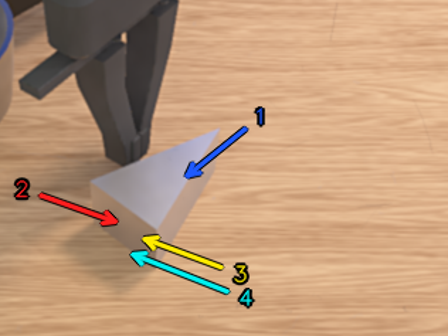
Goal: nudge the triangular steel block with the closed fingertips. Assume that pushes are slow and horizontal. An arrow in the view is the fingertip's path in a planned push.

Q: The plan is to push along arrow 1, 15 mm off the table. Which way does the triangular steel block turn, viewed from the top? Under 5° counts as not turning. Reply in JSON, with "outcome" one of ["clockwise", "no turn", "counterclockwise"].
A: {"outcome": "no turn"}

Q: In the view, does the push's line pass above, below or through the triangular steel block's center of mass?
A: Through it

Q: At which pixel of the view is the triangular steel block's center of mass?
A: (156, 199)

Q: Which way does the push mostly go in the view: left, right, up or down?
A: left

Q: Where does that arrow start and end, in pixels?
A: From (245, 129) to (187, 175)
